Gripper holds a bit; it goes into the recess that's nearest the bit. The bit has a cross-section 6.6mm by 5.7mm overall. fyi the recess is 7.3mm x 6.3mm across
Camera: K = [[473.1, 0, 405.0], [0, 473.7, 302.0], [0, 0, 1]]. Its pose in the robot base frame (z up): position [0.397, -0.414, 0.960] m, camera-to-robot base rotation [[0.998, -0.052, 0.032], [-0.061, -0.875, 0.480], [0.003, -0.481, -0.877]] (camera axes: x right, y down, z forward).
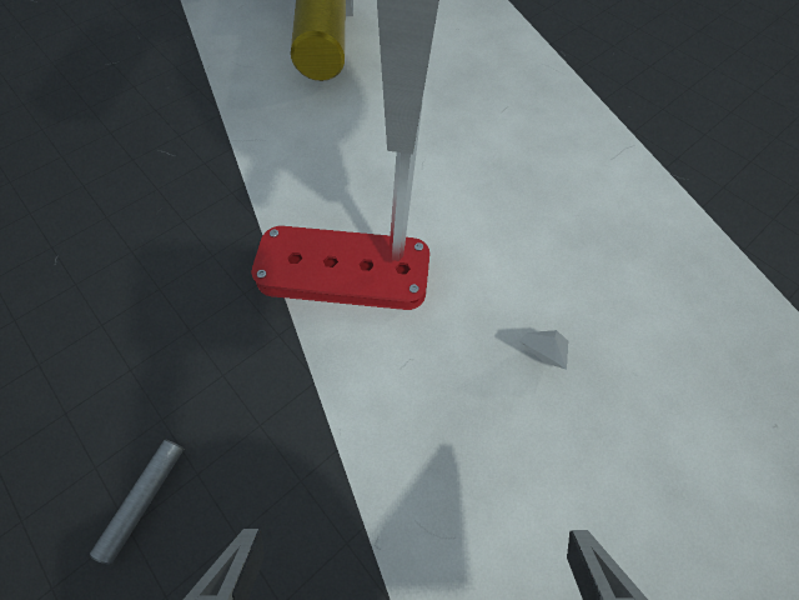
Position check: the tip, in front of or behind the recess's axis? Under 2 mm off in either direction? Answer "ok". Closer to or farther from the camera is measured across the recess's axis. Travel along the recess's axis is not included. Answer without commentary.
ok

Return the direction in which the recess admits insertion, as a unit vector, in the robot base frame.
[0.00, 0.00, -1.00]

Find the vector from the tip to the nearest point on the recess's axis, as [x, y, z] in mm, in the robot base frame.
[2.9, -0.8, 0.0]

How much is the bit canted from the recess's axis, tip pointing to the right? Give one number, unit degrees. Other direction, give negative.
-4

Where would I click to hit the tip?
[396, 255]

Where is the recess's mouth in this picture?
[402, 268]

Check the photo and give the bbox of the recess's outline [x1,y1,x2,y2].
[395, 262, 410, 274]

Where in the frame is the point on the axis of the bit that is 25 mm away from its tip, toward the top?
[399, 220]

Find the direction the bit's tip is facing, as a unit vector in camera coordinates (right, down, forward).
[-0.07, 0.47, 0.88]

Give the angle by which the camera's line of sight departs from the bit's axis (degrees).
34°

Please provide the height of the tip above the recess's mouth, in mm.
9.2 mm

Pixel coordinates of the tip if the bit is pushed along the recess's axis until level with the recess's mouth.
[396, 267]

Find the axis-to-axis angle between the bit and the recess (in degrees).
4°
